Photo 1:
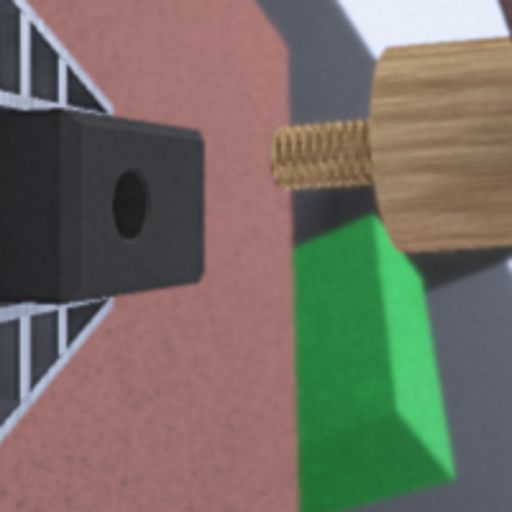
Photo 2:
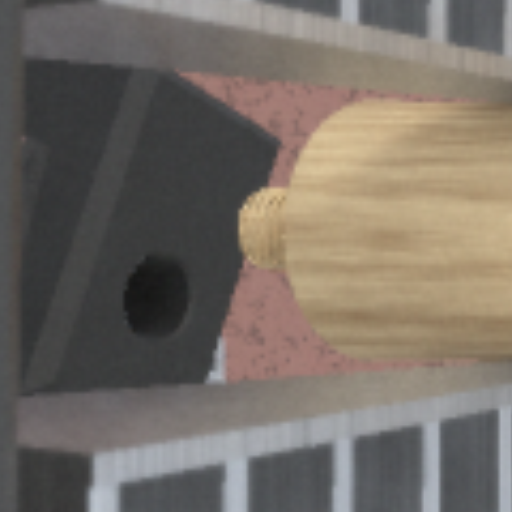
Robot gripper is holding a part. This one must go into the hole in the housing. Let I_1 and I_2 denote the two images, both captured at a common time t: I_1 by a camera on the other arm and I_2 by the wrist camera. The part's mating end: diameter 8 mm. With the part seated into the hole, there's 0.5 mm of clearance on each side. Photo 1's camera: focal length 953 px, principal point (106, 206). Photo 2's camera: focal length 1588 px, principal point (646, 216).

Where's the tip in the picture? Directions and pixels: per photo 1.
(280, 158)
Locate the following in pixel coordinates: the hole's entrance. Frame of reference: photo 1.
(132, 205)
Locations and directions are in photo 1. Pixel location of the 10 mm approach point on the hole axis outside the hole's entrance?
(204, 205)
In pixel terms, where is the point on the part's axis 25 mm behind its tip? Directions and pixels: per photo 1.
(497, 141)
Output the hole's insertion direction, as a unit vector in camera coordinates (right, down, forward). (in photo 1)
[-0.85, 0.00, 0.52]
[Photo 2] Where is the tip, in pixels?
(266, 229)
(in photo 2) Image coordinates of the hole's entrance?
(160, 298)
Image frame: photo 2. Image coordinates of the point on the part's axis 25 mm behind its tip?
(469, 231)
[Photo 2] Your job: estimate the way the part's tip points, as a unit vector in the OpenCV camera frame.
[-0.84, 0.00, 0.54]
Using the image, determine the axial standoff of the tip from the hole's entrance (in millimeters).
17.4 mm
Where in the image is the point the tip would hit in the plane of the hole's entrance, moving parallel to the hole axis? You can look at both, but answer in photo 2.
(139, 222)
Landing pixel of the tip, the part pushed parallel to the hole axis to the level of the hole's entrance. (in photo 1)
(155, 162)
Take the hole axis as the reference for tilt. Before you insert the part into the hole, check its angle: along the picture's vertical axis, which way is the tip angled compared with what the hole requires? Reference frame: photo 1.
Down
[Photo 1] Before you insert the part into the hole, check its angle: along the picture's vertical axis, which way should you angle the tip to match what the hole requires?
Up
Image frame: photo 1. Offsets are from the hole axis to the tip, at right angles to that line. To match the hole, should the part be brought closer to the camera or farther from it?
Closer
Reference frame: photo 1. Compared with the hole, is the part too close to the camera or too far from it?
Too far
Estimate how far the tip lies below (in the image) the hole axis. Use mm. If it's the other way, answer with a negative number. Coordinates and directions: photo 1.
-5.6
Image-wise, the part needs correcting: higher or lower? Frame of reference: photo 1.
Lower
